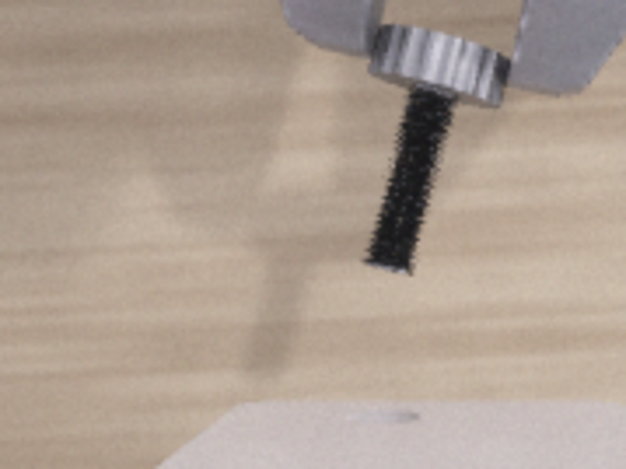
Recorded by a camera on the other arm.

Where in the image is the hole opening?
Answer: (383, 416)
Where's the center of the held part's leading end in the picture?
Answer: (387, 269)
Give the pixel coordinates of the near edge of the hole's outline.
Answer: (382, 424)
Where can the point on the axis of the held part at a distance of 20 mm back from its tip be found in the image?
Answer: (445, 47)
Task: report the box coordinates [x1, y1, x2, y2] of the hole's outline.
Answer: [345, 409, 419, 424]
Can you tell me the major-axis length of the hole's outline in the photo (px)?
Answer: 74 px
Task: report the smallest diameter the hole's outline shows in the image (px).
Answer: 14 px
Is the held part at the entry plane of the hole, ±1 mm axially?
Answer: no
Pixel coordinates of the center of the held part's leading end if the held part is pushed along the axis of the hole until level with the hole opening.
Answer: (388, 409)
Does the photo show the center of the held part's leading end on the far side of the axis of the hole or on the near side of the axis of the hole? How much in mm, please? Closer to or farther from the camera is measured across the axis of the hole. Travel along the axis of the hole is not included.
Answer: far side, 3.3 mm
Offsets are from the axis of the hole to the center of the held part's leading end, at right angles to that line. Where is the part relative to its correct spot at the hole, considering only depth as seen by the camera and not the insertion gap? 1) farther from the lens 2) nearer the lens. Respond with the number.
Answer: 1
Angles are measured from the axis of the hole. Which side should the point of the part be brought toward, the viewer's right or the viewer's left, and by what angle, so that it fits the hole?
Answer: The viewer's right, 15°
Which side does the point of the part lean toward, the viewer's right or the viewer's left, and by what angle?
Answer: The viewer's left, 15°
